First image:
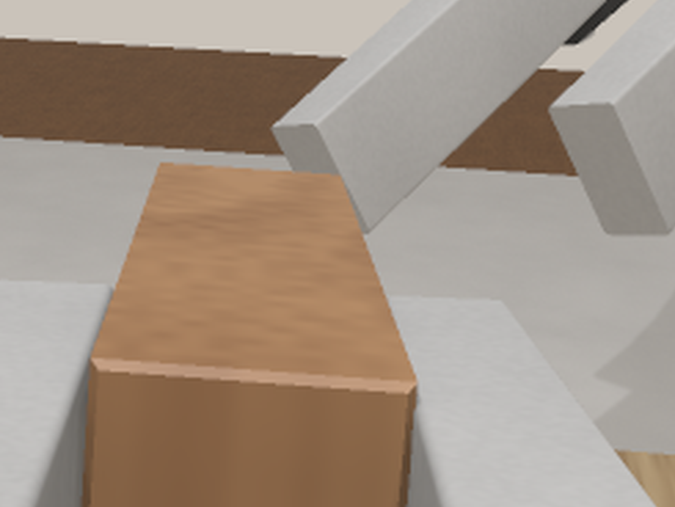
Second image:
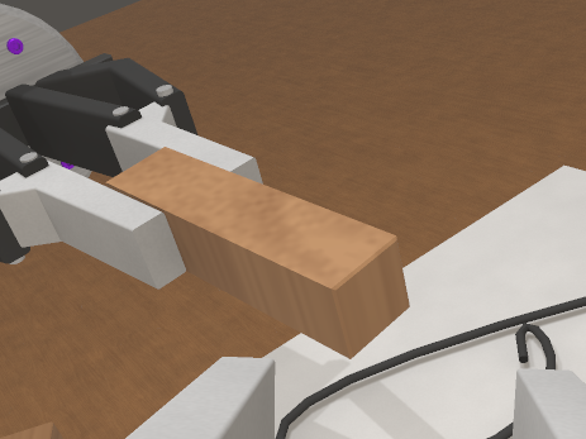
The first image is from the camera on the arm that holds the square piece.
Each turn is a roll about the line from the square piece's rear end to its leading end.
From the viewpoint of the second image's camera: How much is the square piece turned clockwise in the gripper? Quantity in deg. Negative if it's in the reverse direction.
-2
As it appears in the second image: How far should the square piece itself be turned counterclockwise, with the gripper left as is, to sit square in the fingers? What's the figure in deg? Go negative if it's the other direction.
-2
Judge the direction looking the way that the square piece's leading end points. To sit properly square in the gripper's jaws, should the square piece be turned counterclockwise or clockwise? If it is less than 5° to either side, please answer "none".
none
